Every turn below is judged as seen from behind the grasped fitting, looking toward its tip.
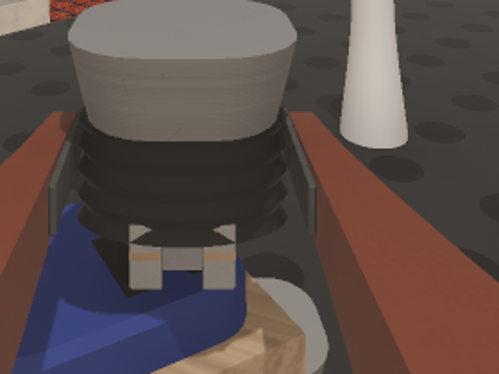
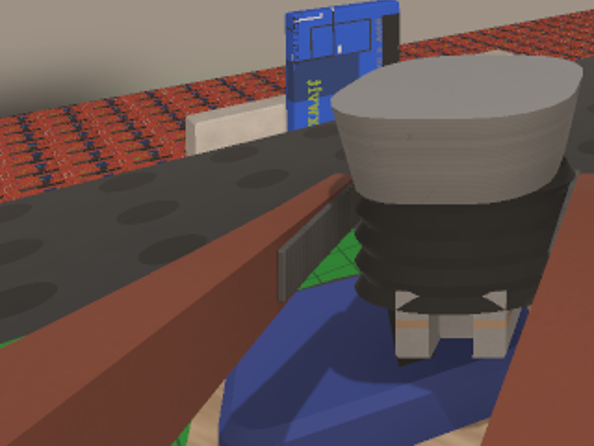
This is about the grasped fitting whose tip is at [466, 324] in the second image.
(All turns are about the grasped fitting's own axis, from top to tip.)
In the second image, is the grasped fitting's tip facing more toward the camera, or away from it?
away
